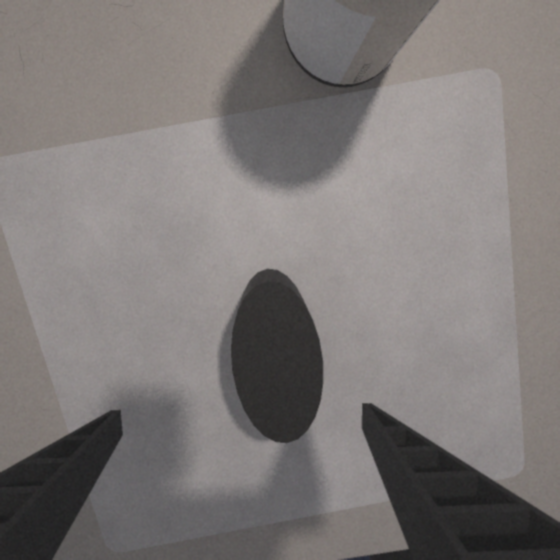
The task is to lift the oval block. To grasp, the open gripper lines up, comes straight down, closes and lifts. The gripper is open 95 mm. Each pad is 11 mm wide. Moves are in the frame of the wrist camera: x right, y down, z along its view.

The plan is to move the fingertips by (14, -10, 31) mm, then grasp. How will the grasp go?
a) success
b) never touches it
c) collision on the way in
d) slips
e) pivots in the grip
b
